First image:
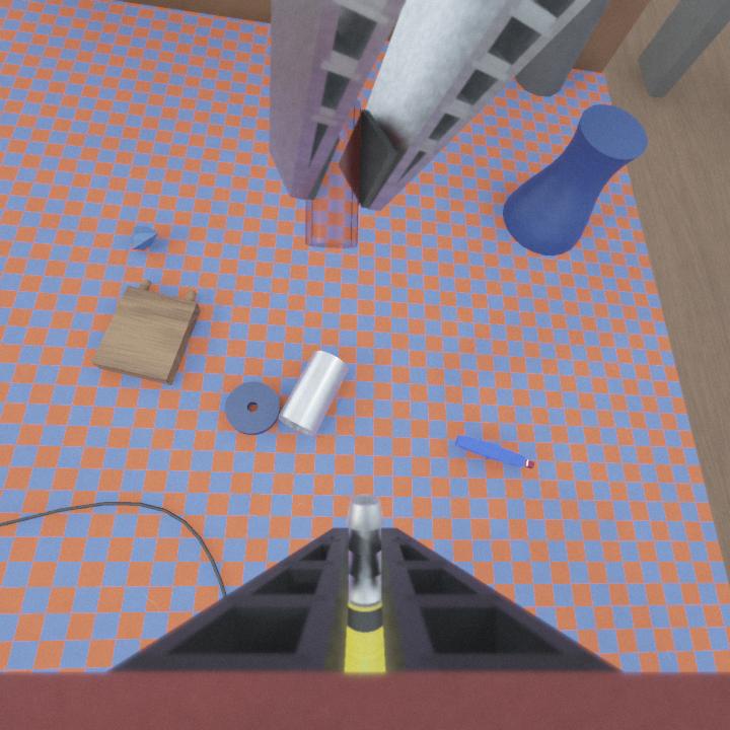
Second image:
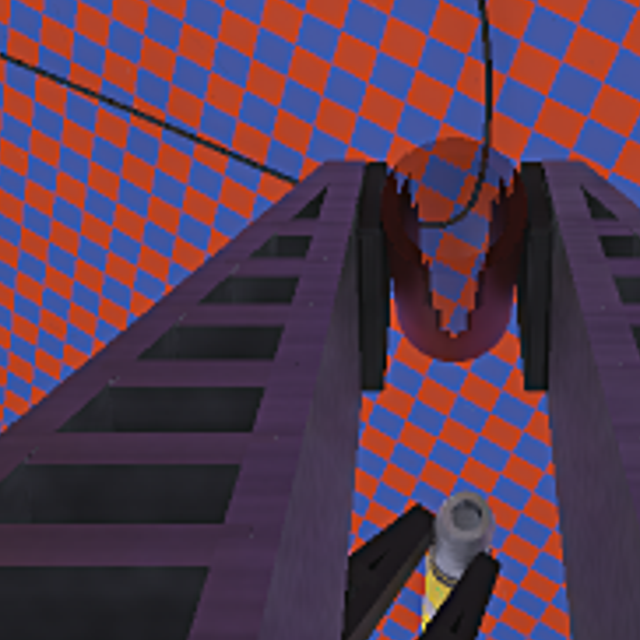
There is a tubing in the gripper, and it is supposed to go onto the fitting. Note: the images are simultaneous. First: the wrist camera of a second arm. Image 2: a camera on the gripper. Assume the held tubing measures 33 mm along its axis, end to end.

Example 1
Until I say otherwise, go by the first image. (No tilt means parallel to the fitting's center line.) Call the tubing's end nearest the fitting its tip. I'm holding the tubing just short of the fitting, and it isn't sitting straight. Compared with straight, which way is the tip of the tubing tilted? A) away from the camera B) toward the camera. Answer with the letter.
A

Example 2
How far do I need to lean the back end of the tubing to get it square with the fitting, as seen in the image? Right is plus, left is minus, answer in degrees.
-1.5°

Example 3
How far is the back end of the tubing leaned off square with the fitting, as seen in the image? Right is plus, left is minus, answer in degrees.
1.5°

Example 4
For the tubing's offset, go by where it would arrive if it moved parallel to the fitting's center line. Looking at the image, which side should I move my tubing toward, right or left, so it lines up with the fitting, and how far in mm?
Right, 8 mm

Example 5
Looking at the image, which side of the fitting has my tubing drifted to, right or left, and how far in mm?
Left, 8 mm

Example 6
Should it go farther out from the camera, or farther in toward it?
Farther in toward the camera, 5 mm.

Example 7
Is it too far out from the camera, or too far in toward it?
Too far out from the camera, 5 mm.

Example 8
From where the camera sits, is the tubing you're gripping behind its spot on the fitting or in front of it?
Behind
